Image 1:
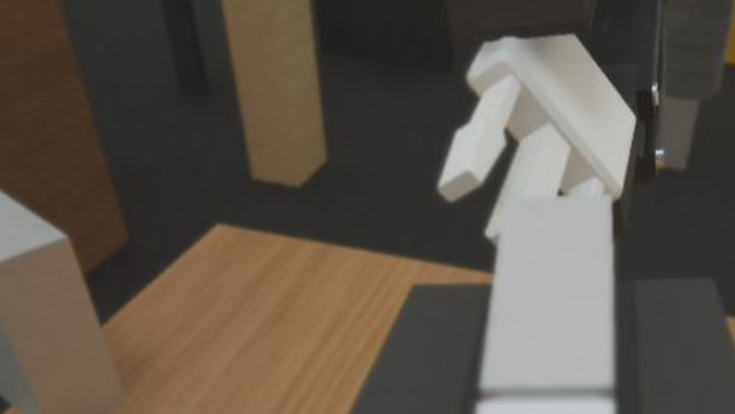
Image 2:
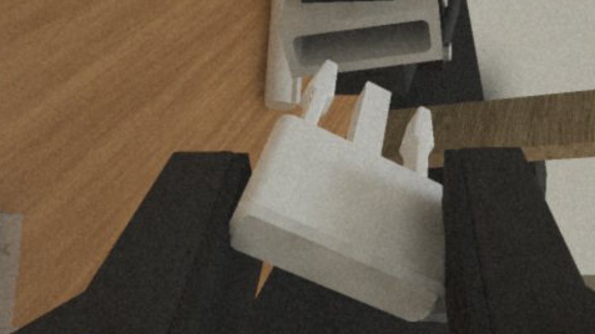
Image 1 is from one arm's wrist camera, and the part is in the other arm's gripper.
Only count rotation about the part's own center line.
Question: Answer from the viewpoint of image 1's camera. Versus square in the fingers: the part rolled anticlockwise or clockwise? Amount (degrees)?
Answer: anticlockwise, 28°

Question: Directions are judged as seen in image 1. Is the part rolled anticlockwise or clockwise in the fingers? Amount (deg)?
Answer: anticlockwise, 28°

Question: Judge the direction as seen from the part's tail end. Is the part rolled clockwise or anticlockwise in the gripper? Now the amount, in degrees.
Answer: clockwise, 28°
